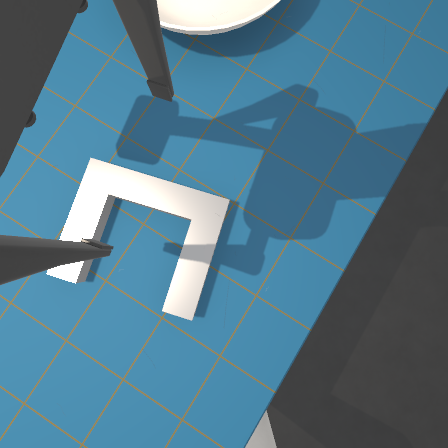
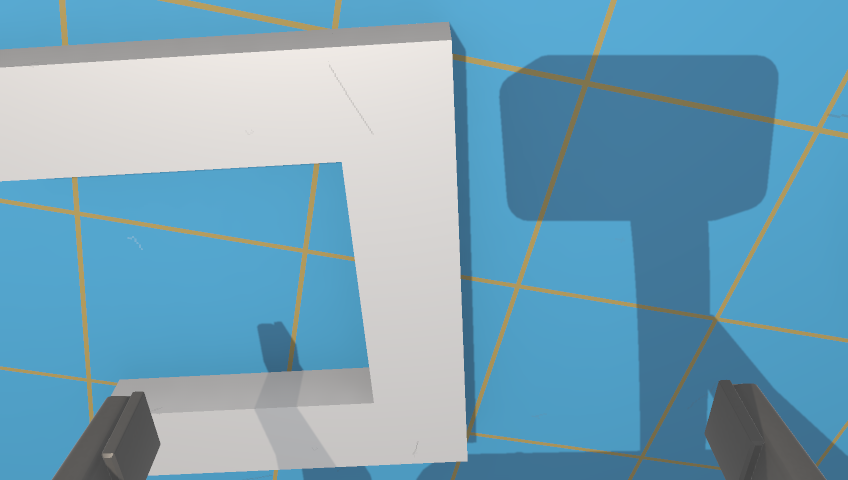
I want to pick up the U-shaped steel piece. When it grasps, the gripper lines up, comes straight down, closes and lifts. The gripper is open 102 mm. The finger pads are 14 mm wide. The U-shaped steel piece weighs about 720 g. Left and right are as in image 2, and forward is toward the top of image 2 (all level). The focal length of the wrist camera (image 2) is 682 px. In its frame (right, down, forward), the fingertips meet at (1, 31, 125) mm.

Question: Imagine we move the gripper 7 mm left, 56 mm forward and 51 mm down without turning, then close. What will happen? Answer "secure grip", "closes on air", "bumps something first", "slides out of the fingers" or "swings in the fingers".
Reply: bumps something first

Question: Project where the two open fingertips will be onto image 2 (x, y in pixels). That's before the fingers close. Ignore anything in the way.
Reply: (146, 37) and (646, 26)

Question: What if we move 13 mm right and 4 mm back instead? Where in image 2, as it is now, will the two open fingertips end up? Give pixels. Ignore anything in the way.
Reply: (225, 433) and (772, 423)

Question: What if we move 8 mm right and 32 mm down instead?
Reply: (237, 311) and (693, 302)

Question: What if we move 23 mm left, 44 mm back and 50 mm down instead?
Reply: (163, 395) and (528, 388)

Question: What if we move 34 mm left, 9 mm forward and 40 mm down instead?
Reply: (53, 255) and (504, 246)

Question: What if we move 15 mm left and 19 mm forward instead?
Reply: (39, 336) and (644, 324)
